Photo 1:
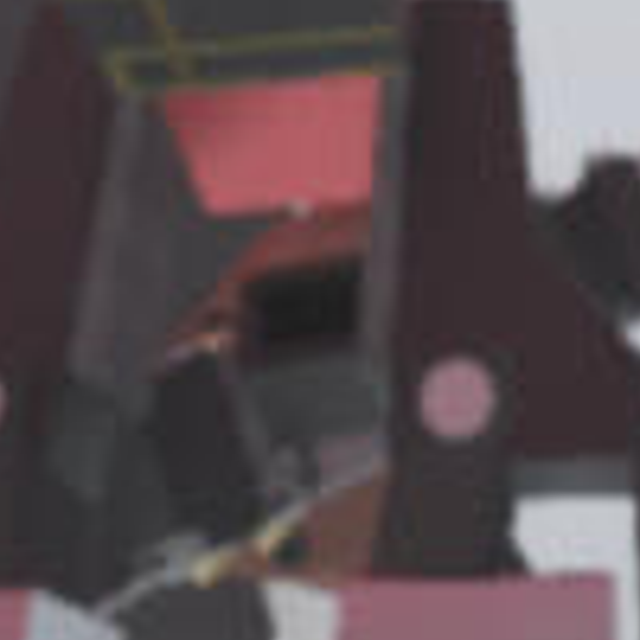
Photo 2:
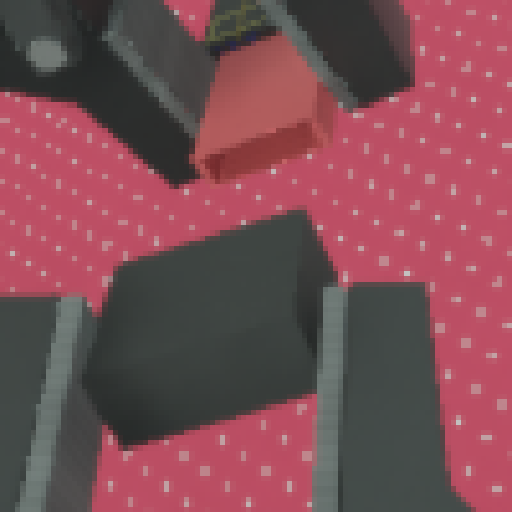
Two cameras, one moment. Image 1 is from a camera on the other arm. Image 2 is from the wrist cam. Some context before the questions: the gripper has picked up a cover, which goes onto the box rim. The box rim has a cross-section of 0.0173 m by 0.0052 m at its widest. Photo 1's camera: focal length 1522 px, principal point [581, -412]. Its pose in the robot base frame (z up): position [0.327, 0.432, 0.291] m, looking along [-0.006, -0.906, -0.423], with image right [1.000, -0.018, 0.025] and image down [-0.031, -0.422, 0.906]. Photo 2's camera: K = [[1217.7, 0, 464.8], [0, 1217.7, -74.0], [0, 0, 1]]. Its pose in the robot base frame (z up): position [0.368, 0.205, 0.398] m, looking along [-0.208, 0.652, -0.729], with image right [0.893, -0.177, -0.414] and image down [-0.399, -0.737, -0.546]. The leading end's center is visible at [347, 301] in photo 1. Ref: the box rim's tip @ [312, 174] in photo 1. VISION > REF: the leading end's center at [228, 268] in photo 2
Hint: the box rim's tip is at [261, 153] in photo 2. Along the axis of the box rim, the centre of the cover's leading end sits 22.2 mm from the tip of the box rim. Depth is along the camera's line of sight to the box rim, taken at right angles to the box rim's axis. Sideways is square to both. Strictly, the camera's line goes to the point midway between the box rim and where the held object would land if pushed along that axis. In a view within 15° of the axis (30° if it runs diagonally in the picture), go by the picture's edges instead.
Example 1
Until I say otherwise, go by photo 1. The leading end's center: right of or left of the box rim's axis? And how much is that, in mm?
Left, 0.6 mm
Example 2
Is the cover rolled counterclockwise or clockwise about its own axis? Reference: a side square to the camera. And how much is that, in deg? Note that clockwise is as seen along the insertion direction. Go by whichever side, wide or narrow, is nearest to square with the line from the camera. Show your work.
Across its leading end, its midline runs from [234, 325] to [460, 277]
Square to the camera, that would run from [240, 362] to [450, 242]
So it's rolled about 19° counterclockwise
=> Counterclockwise, 19°
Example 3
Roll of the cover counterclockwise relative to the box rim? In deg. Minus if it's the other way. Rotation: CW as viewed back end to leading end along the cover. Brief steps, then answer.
Across its leading end, its midline runs from [234, 325] to [460, 277]
Matched to the box rim, that would run from [234, 315] to [460, 286]
So it's rolled about 5° clockwise
=> -5
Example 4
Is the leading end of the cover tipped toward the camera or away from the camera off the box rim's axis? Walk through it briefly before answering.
Leading end at [347, 301]
10 mm back along its center line: [367, 347]
If it were straight, that would be at [361, 341]
The difference has a component of 7.6 px toward the camera
At about 9.82 px/mm, that's 7.6 / 9.82 = 0.8 mm
Its back end leans asin(0.8 / 10) = 5° that way, so its leading end points away from the camera
=> Away
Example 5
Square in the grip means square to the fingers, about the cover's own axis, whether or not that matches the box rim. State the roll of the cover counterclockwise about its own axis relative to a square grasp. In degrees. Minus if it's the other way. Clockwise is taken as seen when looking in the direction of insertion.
+17
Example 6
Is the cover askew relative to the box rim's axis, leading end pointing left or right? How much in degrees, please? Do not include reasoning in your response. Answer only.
Left, 2°
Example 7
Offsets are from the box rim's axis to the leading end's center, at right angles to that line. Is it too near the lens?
Yes
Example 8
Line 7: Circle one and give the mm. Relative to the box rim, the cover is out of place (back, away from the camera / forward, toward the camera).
Forward, toward the camera, 1.8 mm
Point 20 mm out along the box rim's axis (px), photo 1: [344, 271]
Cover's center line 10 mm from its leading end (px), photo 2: [215, 331]
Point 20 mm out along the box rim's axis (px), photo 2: [238, 266]
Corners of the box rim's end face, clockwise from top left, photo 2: [191, 160], [313, 115], [332, 146], [211, 189]
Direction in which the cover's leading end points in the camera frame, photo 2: [-0.05, -0.40, 0.92]
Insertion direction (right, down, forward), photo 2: [-0.02, -0.47, 0.88]
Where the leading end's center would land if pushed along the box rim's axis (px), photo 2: [255, 142]
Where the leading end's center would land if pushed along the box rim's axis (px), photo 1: [312, 195]
